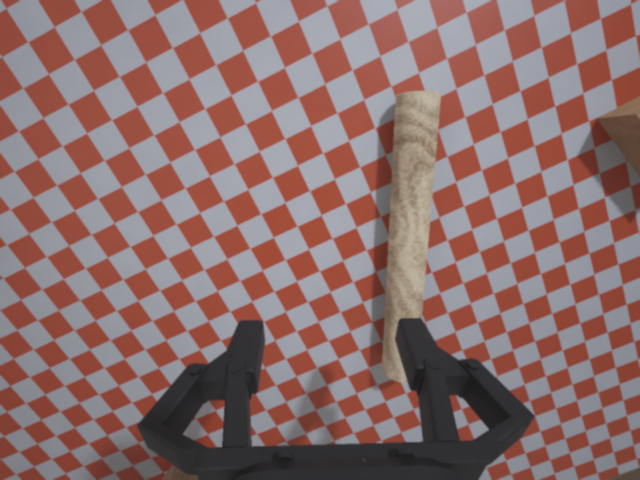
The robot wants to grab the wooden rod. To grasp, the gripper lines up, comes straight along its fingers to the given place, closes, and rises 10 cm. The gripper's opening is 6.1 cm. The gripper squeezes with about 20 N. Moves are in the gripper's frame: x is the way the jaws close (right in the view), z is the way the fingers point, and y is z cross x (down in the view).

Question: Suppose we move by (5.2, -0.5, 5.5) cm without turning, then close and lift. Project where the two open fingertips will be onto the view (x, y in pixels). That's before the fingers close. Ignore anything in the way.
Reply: (361, 254) and (460, 254)

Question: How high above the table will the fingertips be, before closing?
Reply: 1.9 cm

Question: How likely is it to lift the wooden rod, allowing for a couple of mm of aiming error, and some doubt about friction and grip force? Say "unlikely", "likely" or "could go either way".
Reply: could go either way

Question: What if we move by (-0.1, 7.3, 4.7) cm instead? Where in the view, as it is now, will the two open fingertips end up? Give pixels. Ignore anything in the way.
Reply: (278, 354) and (365, 352)

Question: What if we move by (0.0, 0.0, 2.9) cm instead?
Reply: (270, 290) and (383, 289)

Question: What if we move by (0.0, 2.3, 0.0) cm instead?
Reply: (268, 363) and (390, 361)

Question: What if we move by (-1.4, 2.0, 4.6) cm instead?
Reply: (252, 298) and (351, 296)
